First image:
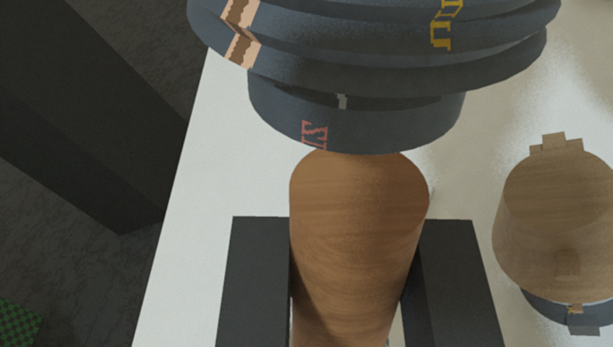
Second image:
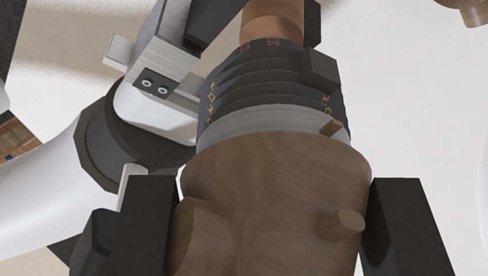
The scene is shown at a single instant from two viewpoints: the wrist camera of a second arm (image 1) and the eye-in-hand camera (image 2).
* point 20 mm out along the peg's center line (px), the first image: (371, 92)
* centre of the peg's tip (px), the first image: (358, 188)
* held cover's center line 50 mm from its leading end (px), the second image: (275, 212)
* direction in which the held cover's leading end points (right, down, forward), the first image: [-0.04, 0.75, 0.66]
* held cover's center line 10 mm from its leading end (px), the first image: (361, 23)
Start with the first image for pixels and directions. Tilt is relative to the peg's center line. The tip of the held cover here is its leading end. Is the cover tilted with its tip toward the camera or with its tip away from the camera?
It's tilted 6° with its tip toward the camera.
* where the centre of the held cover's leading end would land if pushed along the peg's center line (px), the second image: (271, 33)
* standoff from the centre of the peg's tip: 0.0183 m
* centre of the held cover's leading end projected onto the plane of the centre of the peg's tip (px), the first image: (345, 175)
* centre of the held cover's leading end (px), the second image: (268, 73)
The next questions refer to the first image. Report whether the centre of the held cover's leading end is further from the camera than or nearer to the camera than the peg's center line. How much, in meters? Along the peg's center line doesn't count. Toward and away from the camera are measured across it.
further, 0.0024 m
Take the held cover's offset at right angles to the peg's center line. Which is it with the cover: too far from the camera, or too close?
Too far from the camera, 2.4 mm.
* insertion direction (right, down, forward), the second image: [0.08, -0.85, 0.53]
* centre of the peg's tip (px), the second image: (271, 41)
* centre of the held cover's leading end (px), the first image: (353, 89)
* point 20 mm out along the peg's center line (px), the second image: (268, 83)
